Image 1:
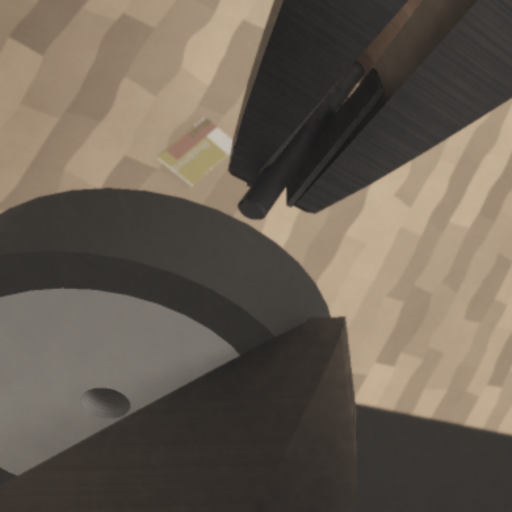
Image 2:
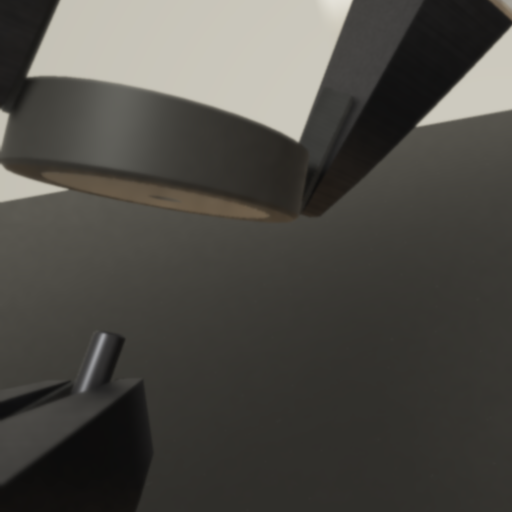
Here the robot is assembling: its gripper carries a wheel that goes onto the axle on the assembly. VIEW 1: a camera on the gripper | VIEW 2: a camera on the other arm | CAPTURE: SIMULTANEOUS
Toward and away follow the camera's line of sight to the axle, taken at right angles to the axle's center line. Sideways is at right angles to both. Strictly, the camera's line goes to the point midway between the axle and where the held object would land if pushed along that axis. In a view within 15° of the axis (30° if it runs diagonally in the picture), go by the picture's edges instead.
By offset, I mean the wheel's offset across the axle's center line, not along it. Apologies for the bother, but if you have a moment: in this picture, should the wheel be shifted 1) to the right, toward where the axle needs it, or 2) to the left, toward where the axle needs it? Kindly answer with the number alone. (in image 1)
1
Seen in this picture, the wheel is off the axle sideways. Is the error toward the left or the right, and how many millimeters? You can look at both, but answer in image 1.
Toward the left, 1 mm
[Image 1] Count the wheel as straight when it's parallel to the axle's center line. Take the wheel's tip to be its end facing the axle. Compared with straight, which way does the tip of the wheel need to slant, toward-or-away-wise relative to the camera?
Toward the camera
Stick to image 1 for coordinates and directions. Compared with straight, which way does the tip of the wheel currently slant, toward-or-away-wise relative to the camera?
Away from the camera
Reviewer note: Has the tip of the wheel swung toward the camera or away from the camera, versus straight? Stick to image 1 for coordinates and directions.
The tip has swung 12° away from the camera.
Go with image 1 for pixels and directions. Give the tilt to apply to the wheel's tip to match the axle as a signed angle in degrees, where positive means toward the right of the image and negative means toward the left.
+2°
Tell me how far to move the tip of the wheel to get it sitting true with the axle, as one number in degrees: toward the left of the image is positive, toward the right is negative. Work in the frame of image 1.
-2°
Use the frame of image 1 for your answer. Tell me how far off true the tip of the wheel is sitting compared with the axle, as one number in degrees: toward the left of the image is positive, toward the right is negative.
2°
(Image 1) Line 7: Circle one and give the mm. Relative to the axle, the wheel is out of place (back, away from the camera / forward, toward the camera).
Forward, toward the camera, 1 mm
